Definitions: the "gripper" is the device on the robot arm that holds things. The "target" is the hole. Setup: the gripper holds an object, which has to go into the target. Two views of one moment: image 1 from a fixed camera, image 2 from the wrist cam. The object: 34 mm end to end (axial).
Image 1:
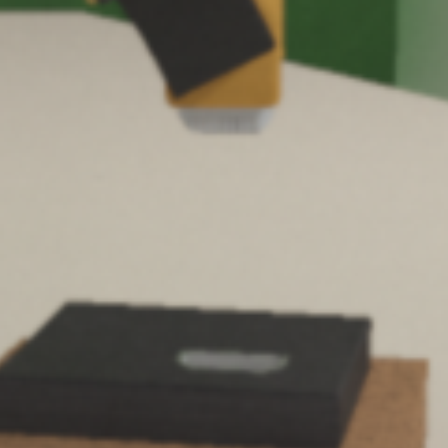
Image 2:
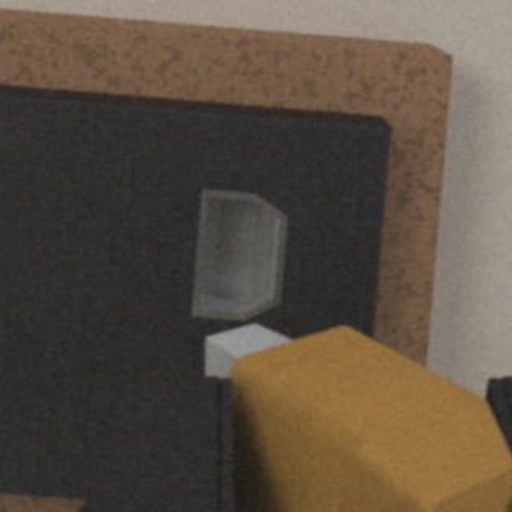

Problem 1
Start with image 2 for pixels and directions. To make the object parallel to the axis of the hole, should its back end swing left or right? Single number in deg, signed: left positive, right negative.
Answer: 34
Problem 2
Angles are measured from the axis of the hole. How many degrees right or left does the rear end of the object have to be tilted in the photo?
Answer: 34° left.
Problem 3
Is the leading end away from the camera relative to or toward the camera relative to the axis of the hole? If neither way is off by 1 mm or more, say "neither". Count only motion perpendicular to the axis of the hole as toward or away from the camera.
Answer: Away
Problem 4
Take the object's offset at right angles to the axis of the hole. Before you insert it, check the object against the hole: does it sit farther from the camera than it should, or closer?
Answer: Farther
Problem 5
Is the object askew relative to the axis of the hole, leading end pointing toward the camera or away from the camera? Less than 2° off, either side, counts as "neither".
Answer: Toward
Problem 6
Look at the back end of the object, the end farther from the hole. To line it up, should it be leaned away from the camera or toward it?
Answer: Toward it
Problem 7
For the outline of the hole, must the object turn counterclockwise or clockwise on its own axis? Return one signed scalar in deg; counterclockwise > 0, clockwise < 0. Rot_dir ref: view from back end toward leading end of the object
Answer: -5
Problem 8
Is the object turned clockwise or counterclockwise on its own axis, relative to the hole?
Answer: Counterclockwise
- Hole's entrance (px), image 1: [231, 361]
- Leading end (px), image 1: [226, 113]
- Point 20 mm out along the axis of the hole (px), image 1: [233, 252]
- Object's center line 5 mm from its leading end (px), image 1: [225, 92]
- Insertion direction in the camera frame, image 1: [-0.02, 1.00, 0.09]
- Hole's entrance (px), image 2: [240, 256]
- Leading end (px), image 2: [245, 401]
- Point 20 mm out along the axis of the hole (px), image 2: [242, 303]
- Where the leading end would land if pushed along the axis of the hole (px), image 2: [239, 268]
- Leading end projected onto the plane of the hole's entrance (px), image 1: [220, 360]
